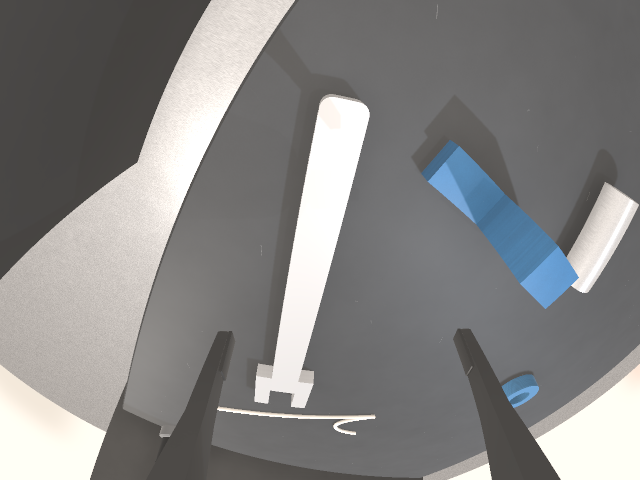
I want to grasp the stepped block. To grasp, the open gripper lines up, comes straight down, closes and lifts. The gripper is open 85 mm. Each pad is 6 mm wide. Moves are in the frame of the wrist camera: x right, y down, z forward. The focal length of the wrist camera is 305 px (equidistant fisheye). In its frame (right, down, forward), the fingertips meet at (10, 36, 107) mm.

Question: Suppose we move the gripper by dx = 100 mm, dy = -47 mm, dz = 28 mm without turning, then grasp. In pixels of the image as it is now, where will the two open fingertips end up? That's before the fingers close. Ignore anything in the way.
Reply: (461, 217) and (578, 222)

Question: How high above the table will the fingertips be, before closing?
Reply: 44 mm

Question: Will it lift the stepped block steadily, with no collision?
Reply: No
